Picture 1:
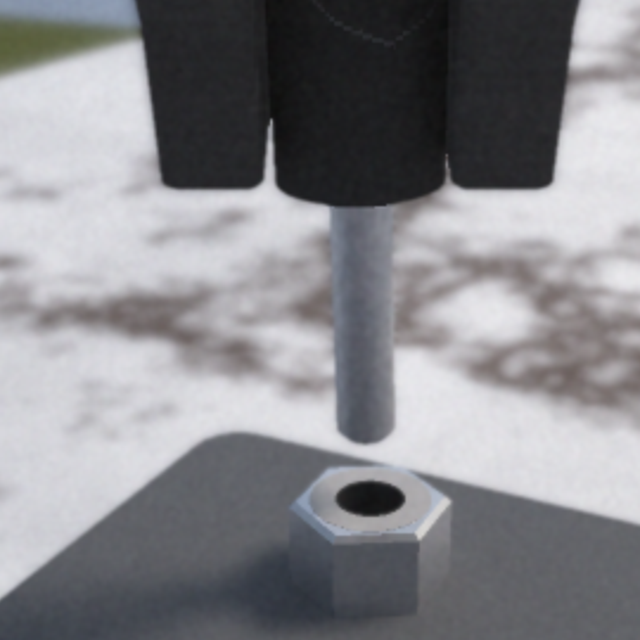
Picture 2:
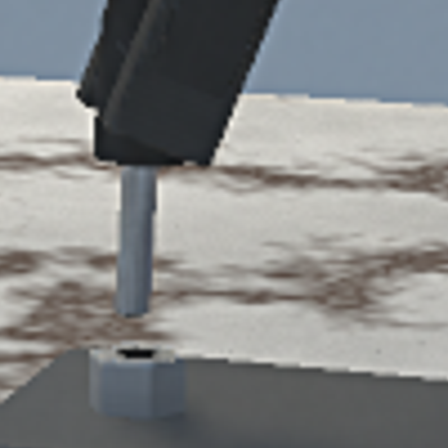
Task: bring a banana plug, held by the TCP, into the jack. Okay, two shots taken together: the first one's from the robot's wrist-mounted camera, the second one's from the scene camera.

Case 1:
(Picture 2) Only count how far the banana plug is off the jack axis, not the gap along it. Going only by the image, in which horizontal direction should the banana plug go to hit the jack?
Rightward
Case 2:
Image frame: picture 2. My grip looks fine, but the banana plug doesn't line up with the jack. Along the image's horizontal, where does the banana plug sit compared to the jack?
To the left of it.
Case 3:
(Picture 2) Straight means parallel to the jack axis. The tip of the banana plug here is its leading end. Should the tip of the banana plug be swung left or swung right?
It should be swung right.
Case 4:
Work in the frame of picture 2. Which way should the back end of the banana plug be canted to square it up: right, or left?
It should be canted left.
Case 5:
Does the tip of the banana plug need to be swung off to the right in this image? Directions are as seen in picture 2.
Yes.
